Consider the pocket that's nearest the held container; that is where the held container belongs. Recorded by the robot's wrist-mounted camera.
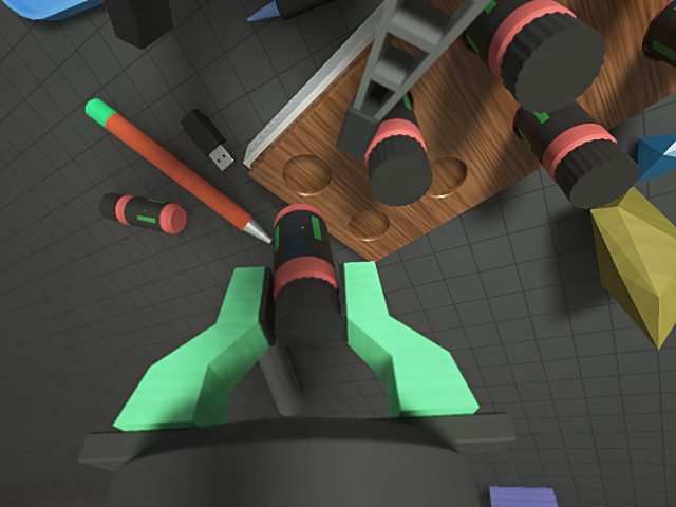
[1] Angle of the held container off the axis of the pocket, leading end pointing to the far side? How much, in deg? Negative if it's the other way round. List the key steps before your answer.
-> If it were straight, the held container would be seen about 44° from end-on
It's seen about 34° from end-on
Its rear end leans 44 - 34 = 10° to the near side, so its leading end points to the far side
=> 10
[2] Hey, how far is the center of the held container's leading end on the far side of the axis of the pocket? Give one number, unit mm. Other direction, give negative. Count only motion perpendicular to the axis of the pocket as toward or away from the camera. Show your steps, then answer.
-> Leading end at [300, 223], pocket at [307, 176]
Gap along the axis ≈ 33.9 mm
Pushed straight in, it lands at [304, 174]
Its miss has a component of 2.0 px to the near side
Scale that way ≈ 1.71 px/mm
Offset = 2.0 / 1.71 = 1.2 mm
=> -1.2
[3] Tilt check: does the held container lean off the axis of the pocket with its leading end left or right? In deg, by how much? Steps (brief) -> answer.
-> Leading end at [300, 223]
50 mm back along its center line: [308, 315]
If it were straight, that would be at [291, 332]
The difference has a component of 16.0 px right
At about 3.23 px/mm, that's 16.0 / 3.23 = 5.0 mm
Its rear end leans asin(5.0 / 50) = 6° that way, so its leading end points left
=> 6 degrees left
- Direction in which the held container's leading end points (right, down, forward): [-0.15, -0.64, 0.75]
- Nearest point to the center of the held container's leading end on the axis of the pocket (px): [303, 225]
